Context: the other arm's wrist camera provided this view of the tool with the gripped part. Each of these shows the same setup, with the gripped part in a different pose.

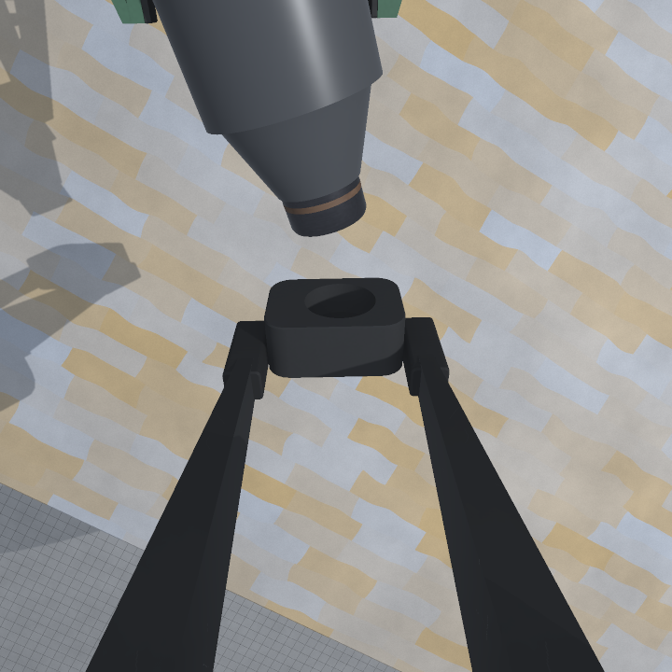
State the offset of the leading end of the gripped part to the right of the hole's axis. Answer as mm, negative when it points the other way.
-2

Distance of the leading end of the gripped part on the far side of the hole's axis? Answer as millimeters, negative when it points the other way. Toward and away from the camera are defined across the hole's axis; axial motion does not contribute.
-1

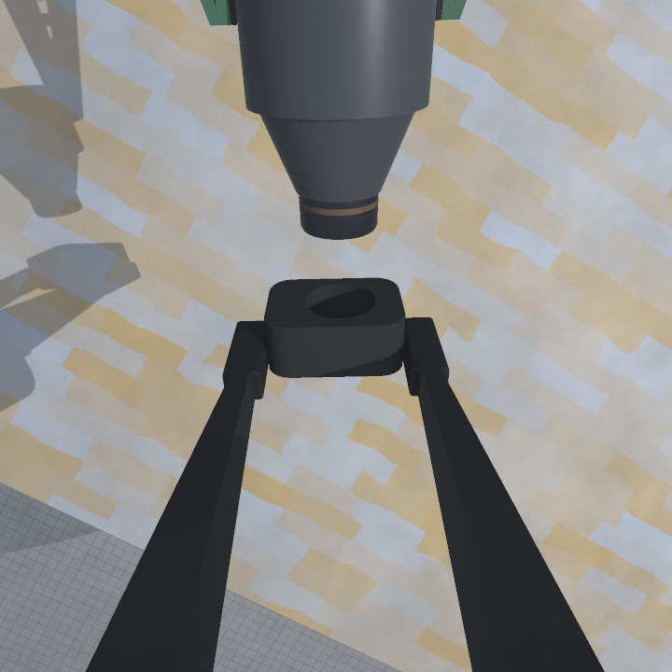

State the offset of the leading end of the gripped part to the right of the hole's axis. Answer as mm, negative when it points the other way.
0

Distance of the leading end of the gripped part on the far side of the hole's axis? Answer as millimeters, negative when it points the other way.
0

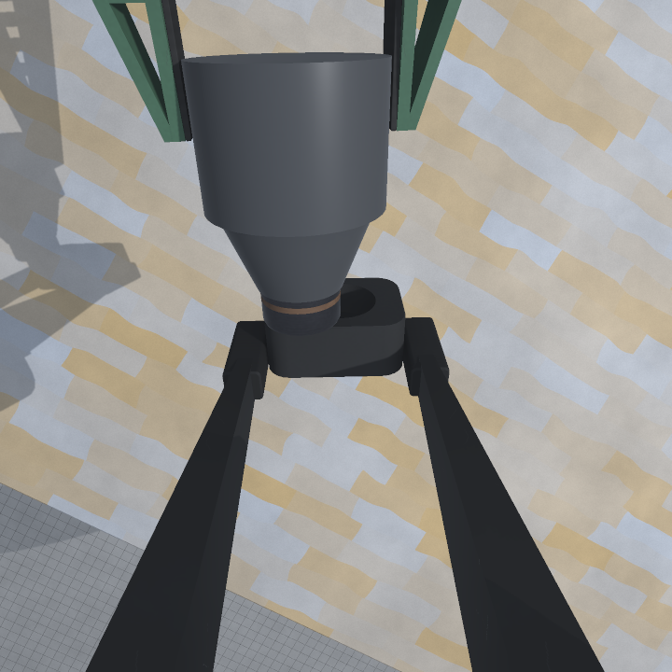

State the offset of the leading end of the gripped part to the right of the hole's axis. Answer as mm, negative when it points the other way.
-10

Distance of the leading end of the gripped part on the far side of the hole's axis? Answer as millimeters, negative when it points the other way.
-13

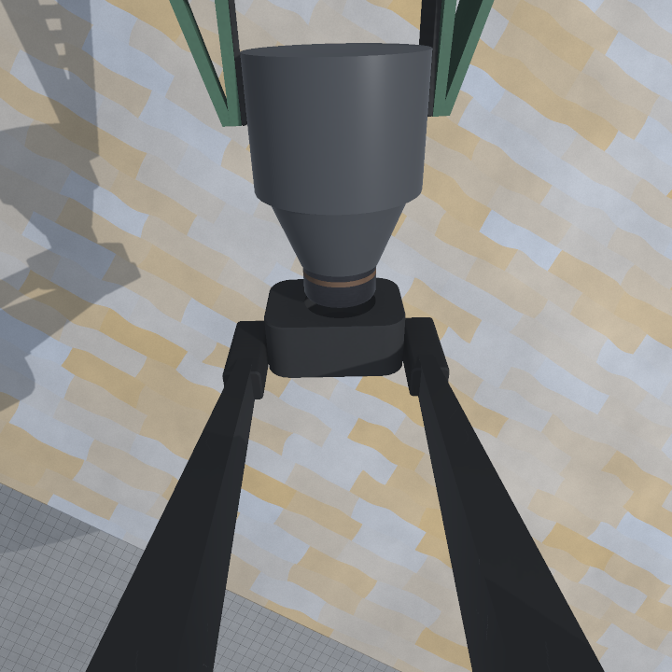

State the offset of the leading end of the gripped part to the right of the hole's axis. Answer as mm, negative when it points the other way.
0

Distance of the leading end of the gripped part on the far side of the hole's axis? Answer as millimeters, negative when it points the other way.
0

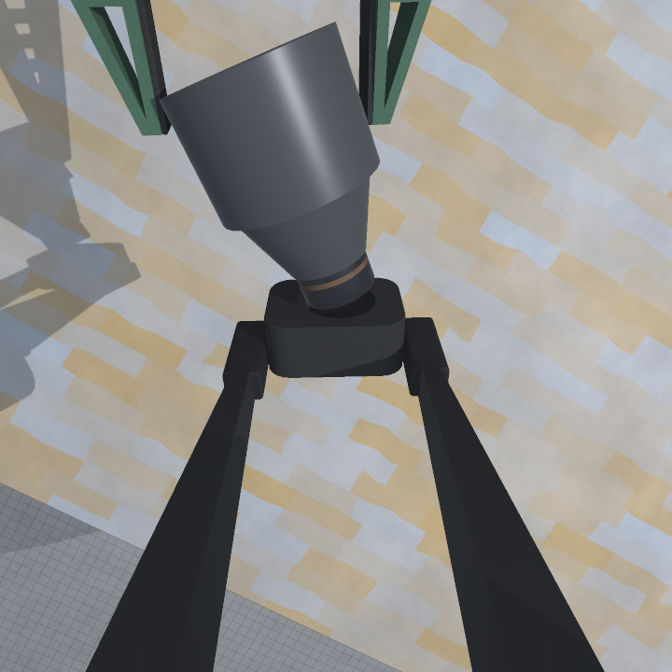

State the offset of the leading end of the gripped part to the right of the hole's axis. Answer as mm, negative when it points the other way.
0

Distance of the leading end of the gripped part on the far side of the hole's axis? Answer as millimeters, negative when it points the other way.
-2

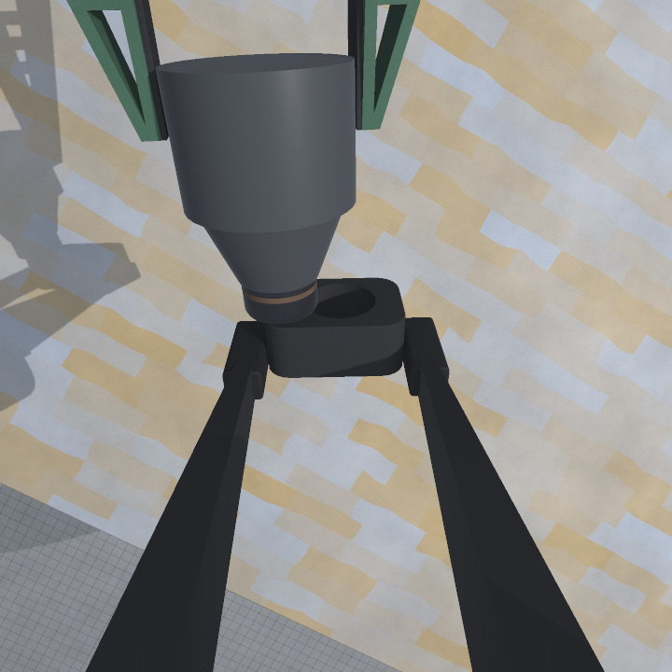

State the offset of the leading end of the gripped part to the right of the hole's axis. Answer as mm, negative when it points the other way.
-16

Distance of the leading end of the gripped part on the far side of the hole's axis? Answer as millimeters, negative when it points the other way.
-4

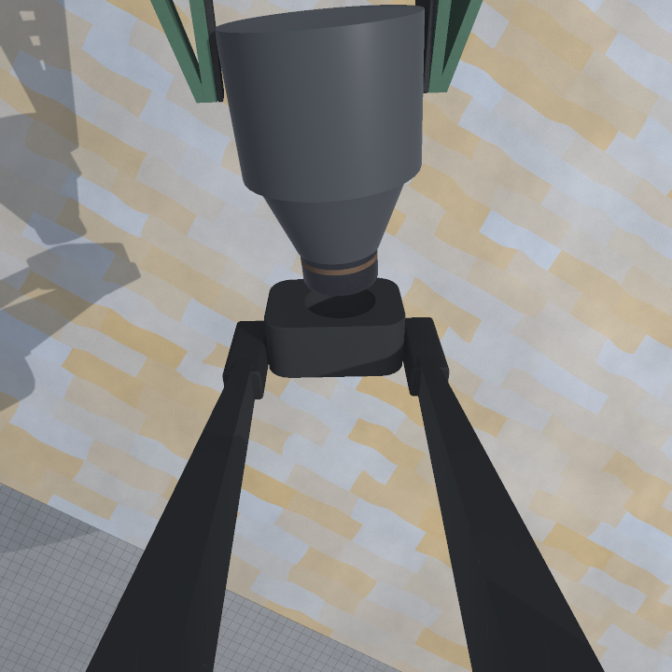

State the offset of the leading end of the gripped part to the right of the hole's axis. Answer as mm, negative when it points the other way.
0

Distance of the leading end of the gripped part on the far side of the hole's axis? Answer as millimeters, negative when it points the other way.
-4

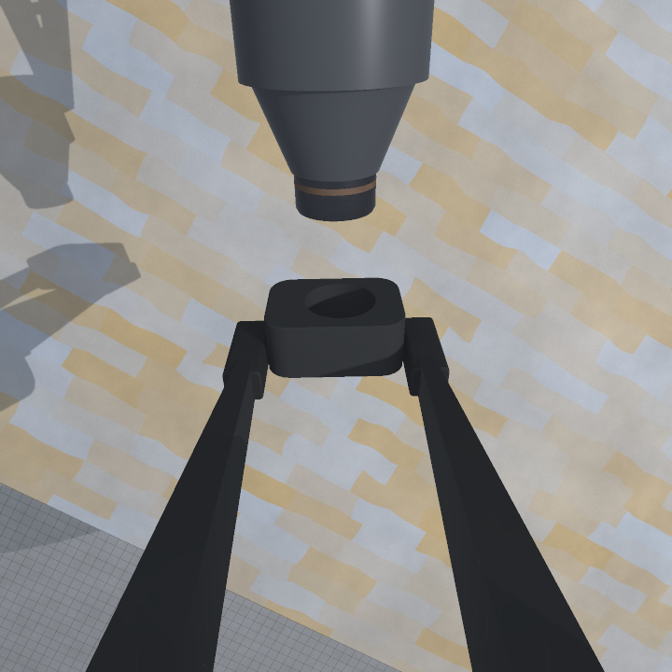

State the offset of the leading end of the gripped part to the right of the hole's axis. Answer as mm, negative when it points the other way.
-1

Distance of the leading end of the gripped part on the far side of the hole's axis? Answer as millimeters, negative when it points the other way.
-2
